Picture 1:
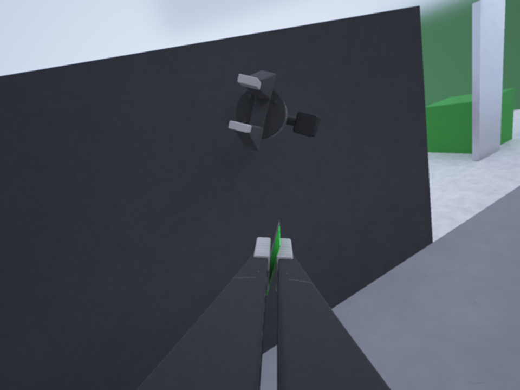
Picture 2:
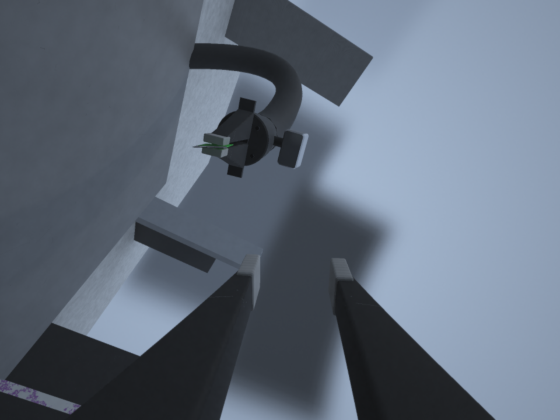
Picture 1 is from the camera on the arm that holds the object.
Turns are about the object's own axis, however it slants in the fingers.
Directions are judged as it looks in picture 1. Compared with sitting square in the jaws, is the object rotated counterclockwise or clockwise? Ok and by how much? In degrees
clockwise, 11°
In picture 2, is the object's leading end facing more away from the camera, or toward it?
toward
